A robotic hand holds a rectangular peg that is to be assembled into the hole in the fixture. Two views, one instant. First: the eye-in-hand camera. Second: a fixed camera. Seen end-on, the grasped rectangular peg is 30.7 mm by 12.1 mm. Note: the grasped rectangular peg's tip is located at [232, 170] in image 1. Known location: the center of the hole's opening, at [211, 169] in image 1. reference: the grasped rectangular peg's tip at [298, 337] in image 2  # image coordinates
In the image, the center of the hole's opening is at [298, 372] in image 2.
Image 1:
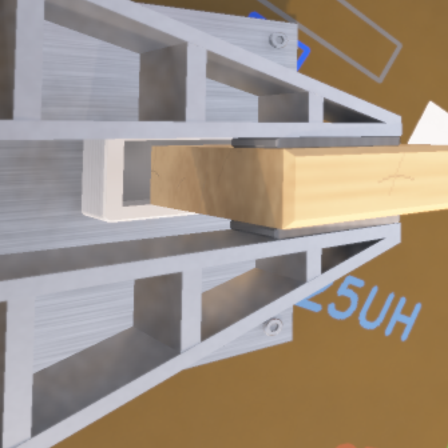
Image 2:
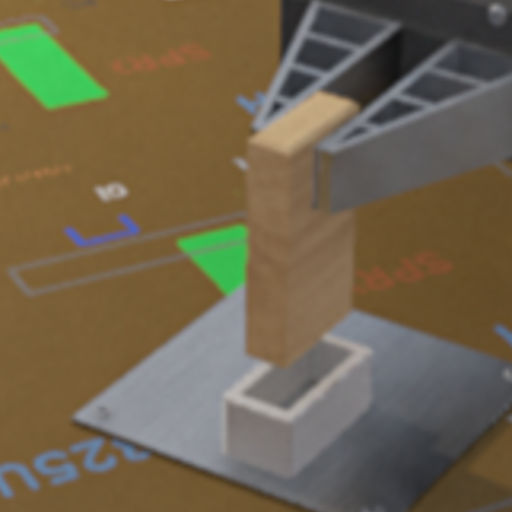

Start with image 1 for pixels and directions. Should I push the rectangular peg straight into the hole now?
Yes. It's lined up and straight, so guide it straight in.

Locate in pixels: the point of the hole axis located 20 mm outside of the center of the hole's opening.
[248, 172]

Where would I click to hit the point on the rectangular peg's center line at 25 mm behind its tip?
[283, 174]

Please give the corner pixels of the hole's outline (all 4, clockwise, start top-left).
[124, 140], [285, 138], [284, 193], [122, 206]

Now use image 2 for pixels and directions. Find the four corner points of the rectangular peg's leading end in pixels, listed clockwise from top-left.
[251, 357], [312, 307], [344, 318], [284, 369]

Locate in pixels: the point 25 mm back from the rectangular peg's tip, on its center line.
[300, 250]

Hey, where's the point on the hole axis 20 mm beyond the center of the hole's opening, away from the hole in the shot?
[300, 303]

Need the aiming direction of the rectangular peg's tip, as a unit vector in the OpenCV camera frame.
[-0.04, 0.91, 0.41]

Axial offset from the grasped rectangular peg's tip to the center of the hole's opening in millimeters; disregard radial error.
10.5 mm

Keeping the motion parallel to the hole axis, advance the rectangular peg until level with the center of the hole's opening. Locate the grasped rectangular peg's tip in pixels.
[297, 373]

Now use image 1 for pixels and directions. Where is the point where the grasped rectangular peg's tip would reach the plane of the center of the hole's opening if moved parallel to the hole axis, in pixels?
[214, 169]

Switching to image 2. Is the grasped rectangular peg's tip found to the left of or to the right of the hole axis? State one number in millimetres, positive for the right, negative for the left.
-0.2
